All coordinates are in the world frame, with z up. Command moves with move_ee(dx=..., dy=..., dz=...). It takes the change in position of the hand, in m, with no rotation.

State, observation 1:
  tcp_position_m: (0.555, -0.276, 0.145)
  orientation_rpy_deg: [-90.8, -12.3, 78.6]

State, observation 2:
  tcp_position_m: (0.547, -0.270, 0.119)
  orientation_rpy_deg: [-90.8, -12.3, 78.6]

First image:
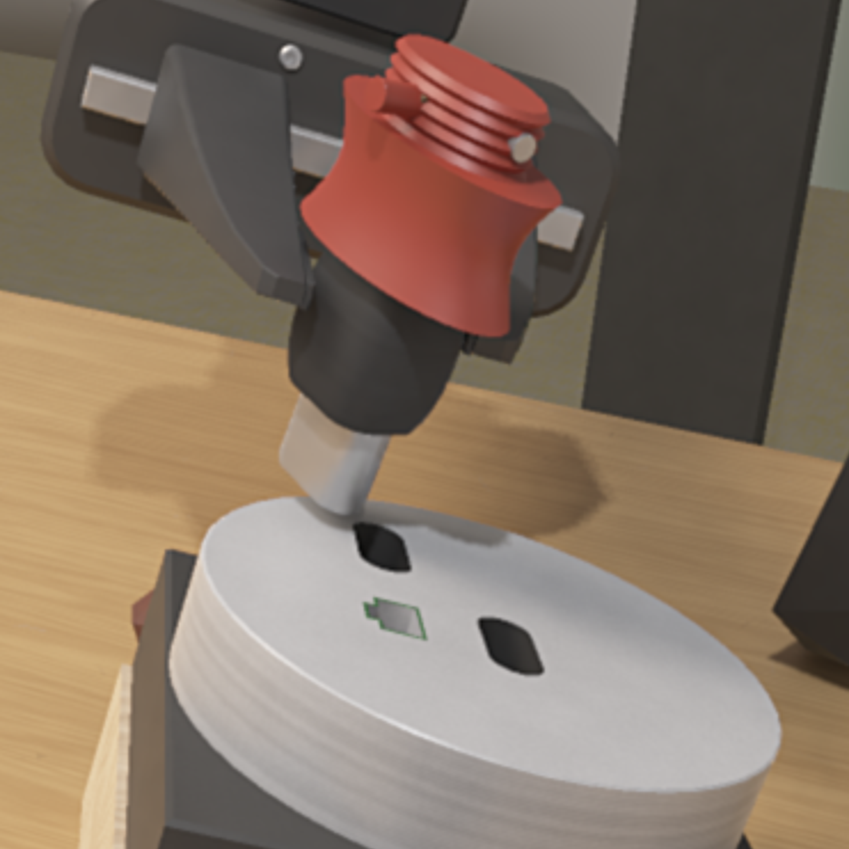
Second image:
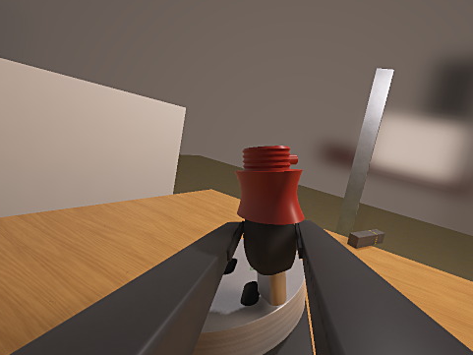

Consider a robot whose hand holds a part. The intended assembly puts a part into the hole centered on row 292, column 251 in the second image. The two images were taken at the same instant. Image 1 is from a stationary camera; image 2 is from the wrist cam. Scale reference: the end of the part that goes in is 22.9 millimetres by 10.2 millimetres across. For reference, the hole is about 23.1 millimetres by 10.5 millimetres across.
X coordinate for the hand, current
0.547 m
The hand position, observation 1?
(0.555, -0.276, 0.145)
